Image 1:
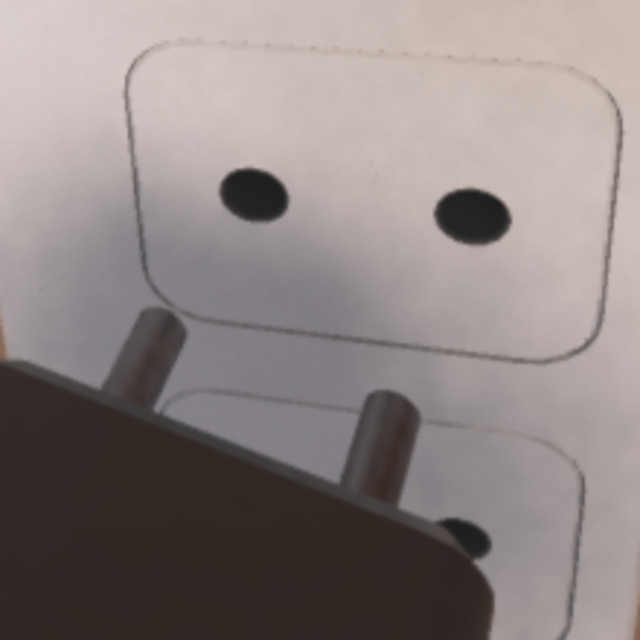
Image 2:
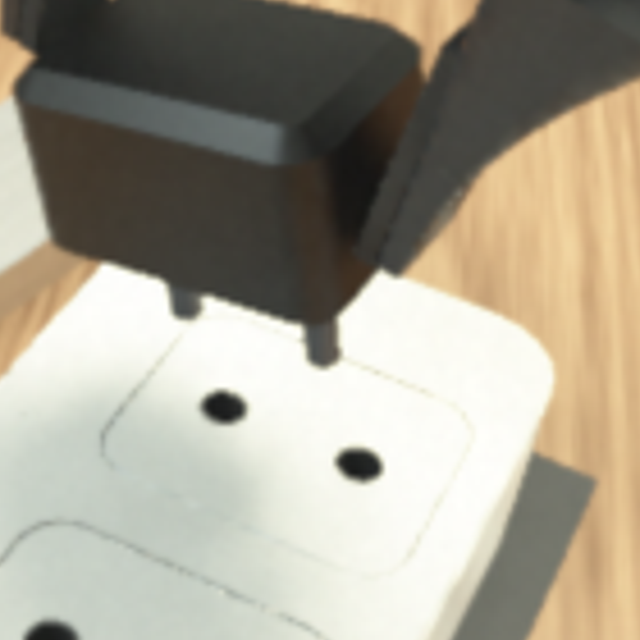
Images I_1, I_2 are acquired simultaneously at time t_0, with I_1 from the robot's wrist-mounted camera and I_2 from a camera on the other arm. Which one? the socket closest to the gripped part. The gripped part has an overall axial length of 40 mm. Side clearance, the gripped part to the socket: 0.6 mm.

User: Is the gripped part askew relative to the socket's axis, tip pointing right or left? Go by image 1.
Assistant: Right
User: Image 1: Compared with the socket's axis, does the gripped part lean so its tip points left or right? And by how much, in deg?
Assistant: Right, 10 degrees
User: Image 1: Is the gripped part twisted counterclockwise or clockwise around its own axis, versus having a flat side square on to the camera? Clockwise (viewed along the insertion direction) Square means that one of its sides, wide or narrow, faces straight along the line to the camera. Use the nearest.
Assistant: Counterclockwise
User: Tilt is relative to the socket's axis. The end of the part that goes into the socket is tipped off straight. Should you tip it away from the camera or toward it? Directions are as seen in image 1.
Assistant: away
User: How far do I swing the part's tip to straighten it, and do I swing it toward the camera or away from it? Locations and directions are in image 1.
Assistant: 5°, away from the camera
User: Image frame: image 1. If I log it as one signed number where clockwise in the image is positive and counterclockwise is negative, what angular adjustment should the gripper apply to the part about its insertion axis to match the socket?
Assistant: -6°
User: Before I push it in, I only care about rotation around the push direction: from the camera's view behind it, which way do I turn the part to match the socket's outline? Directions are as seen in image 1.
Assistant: Counterclockwise
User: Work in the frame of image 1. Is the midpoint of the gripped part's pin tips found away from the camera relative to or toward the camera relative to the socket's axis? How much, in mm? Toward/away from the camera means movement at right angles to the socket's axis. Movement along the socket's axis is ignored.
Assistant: Away, 3.2 mm
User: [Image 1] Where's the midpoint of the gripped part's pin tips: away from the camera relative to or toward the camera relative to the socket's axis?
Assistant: Away
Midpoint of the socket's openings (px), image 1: [360, 206]
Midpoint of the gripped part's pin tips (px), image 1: [275, 362]
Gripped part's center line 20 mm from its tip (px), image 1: [186, 591]
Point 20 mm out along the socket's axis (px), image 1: [342, 384]
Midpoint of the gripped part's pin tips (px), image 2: [254, 335]
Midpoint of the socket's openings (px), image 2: [291, 435]
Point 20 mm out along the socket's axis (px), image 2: [309, 318]
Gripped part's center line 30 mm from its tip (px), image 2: [222, 122]
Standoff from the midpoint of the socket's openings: 16.4 mm
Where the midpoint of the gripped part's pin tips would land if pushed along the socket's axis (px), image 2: [242, 431]
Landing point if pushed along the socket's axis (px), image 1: [298, 221]
